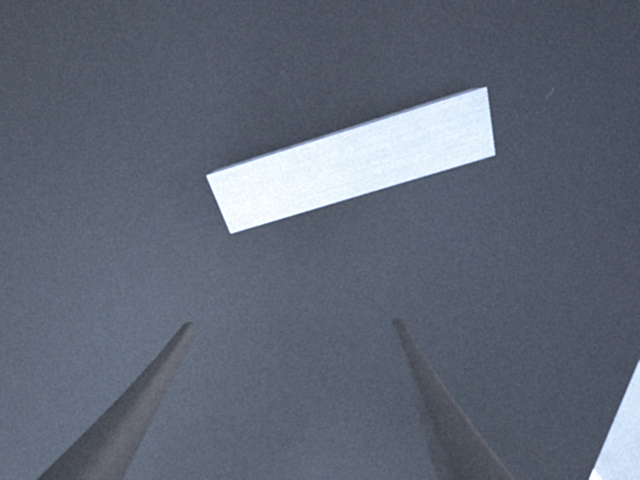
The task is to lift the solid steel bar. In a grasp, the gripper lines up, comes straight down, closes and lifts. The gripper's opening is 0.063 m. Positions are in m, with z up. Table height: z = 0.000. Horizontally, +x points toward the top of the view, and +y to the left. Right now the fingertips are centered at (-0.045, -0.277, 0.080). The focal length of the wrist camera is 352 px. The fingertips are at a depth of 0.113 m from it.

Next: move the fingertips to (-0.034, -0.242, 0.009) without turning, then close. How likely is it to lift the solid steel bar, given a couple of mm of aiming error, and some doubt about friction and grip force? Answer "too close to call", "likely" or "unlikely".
unlikely
